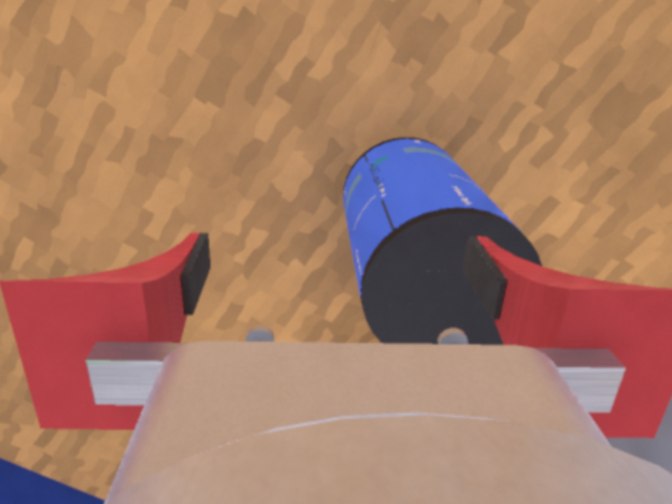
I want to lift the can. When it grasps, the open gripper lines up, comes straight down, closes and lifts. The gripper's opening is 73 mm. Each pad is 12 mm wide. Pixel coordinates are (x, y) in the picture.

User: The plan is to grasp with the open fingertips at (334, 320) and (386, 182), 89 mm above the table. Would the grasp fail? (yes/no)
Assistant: yes
